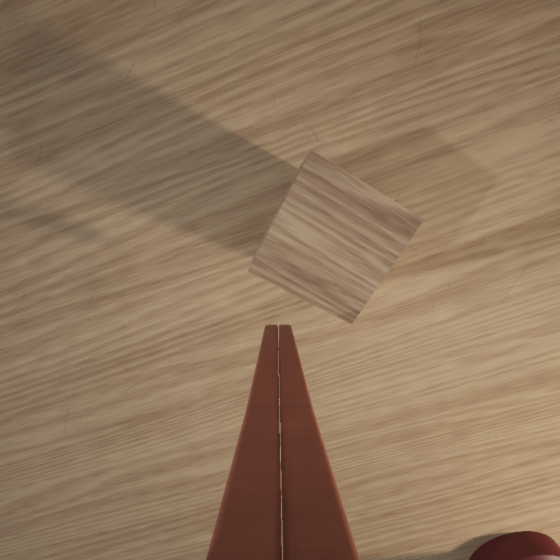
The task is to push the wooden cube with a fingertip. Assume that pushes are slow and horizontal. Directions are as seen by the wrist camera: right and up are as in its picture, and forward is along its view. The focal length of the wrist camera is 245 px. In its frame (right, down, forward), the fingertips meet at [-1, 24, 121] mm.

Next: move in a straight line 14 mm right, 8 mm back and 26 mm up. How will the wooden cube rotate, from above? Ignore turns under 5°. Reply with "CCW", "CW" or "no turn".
no turn

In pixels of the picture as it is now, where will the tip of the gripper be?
[308, 276]

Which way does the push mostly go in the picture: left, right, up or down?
up
